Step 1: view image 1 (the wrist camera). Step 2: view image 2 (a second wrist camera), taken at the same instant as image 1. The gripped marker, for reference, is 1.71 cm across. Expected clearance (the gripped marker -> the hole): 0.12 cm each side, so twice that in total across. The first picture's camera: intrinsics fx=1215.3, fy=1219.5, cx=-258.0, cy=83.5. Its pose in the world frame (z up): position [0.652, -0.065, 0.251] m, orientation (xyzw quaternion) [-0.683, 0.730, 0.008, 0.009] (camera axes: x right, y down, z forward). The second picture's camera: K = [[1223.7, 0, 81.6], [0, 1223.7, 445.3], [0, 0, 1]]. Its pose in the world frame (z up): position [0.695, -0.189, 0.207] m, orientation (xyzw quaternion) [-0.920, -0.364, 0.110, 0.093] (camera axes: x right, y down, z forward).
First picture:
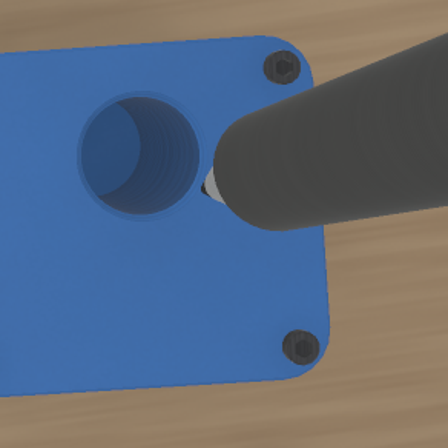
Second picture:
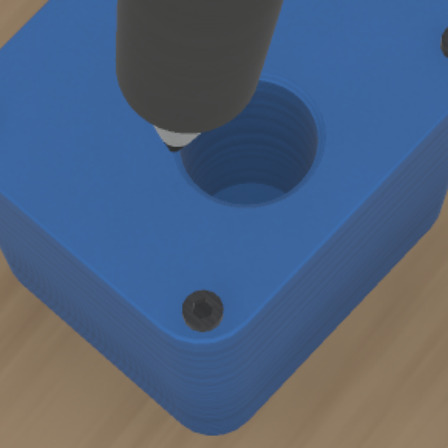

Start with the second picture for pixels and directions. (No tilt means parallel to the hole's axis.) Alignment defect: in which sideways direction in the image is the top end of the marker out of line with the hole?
Right
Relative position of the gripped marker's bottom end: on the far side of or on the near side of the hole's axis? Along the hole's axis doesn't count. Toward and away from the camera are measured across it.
Near side
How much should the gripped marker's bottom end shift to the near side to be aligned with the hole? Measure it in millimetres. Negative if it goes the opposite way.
-2.0
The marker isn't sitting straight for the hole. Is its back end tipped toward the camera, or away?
Toward
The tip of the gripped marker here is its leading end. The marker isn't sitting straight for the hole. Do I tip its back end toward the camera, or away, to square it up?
Away
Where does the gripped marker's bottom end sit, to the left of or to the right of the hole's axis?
Left
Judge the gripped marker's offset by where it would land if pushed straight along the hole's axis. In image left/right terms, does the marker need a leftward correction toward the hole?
No
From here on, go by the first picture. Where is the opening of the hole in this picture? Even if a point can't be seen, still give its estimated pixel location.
(142, 156)
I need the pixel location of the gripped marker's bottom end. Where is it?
(205, 189)
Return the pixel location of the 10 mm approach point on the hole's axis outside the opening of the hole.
(161, 160)
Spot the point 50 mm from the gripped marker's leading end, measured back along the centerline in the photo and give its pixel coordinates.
(352, 148)
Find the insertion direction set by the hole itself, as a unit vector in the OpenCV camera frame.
[0.02, 0.00, 1.00]
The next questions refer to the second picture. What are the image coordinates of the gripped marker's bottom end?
(174, 146)
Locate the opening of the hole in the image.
(248, 138)
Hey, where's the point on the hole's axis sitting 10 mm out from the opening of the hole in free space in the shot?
(247, 101)
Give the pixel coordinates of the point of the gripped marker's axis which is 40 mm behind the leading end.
(196, 11)
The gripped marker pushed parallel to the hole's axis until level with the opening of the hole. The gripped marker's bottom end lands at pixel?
(175, 158)
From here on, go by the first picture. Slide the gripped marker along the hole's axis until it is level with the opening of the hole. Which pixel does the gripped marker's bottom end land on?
(198, 187)
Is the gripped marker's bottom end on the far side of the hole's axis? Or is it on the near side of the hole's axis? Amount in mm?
Far side, 10.1 mm
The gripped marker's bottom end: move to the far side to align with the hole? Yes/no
No
